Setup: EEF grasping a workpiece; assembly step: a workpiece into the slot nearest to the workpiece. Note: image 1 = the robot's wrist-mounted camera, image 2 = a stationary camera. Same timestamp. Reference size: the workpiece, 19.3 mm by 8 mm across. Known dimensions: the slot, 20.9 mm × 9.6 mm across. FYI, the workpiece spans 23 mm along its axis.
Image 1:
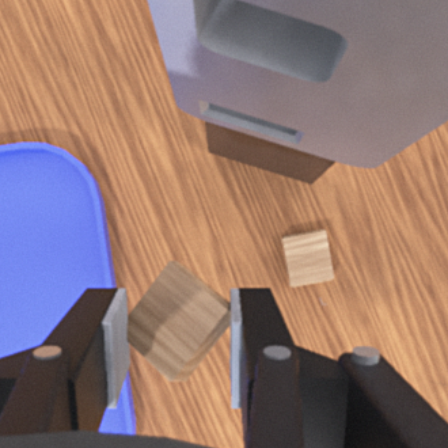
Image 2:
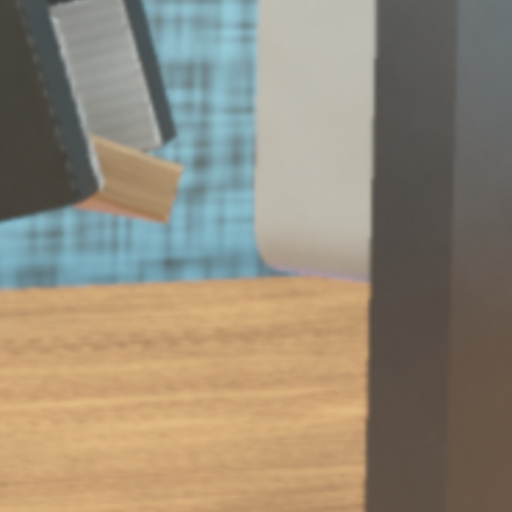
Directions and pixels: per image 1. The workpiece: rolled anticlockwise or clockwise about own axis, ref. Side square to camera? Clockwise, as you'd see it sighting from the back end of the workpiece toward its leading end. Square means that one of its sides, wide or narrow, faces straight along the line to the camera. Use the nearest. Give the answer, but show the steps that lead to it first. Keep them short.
Across its leading end, its midline runs from (181,263) to (232,306)
Square to the camera, that would run from (177,262) to (235,306)
So it's rolled about 23° anticlockwise
So: Anticlockwise

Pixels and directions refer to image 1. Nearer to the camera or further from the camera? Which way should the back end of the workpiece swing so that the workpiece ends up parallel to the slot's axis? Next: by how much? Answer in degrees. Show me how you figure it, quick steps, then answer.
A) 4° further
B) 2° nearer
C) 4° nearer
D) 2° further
If it were straight, the workpiece would be seen about 92° from end-on
It's seen about 96° from end-on
Its back end leans 96 - 92 = 4° further from the camera, so its leading end points nearer to the camera
So: C

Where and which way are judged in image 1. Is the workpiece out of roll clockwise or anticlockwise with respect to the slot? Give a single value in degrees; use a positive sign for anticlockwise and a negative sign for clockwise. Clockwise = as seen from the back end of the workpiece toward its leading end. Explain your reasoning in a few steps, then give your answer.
Across its leading end, its midline runs from (181,263) to (232,306)
Matched to the slot, that would run from (177,262) to (235,306)
So it's rolled about 23° anticlockwise
So: +23

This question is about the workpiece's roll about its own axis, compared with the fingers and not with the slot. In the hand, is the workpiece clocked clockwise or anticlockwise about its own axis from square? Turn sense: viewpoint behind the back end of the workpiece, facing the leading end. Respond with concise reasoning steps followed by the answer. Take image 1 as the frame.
Across its leading end, its midline runs from (181,263) to (232,306)
Square in the fingers, that would run from (177,262) to (235,306)
So it's rolled about 26° anticlockwise
So: Anticlockwise

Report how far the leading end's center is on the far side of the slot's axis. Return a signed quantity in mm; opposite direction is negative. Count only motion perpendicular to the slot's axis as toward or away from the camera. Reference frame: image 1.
+8.4

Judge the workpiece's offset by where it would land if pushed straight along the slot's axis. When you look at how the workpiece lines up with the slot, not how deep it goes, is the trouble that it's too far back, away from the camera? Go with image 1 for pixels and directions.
Yes

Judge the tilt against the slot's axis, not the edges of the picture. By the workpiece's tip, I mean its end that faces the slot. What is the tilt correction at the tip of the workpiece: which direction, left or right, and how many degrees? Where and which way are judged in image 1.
Left, 20°

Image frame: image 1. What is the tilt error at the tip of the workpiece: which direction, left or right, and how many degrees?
Right, 20°
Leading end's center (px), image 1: (206,284)
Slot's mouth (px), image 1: (250,123)
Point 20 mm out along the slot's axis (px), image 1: (224,209)
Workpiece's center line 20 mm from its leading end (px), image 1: (156,349)
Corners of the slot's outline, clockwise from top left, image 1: (205,103), (298,132), (293,141), (206,114)
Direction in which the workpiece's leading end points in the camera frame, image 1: [0.61, -0.79, -0.11]
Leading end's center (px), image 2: (124,177)
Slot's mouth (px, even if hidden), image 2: (381,140)
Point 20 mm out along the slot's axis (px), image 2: (244,125)
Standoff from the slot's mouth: 37.5 mm
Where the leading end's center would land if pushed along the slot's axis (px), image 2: (376,208)
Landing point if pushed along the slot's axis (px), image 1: (253,132)
